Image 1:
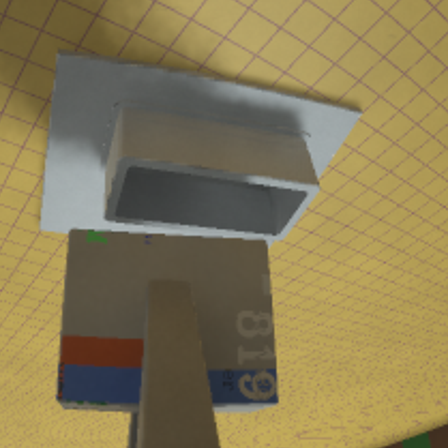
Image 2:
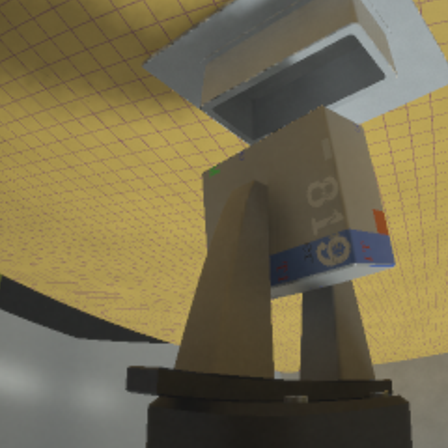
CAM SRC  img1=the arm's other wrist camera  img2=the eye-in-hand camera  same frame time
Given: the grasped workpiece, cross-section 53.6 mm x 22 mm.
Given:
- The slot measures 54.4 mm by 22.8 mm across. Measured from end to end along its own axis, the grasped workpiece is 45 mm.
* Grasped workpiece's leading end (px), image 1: (165, 249)
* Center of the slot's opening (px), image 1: (211, 204)
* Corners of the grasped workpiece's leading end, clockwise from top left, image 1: (71, 228), (265, 239), (244, 267), (73, 258)
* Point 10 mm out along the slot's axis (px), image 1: (215, 232)
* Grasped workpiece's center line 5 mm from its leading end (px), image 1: (165, 266)
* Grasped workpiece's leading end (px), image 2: (278, 151)
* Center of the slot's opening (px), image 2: (296, 93)
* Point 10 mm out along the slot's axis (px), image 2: (298, 117)
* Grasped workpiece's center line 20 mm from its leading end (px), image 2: (286, 209)
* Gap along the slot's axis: 13.0 mm
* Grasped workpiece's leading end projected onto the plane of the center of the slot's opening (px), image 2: (277, 119)
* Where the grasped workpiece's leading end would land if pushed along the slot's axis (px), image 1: (163, 213)

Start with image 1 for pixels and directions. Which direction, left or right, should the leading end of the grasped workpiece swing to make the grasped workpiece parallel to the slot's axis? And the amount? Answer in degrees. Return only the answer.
3° left

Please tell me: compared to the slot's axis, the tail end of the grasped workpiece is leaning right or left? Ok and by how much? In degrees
3° left

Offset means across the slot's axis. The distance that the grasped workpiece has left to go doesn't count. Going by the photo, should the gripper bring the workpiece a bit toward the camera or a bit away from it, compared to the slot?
A bit toward the camera, 2.3 mm.

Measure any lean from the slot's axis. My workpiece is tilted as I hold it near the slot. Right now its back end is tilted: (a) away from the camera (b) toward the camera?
a

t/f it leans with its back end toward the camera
false

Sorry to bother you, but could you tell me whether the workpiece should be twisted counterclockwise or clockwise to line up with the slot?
Clockwise

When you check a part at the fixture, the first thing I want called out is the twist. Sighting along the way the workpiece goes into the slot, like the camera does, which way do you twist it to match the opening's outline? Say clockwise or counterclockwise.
clockwise

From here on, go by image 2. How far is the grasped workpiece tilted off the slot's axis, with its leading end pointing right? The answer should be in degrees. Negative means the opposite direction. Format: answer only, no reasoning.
-6

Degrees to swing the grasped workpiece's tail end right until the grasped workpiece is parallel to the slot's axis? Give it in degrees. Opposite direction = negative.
-6
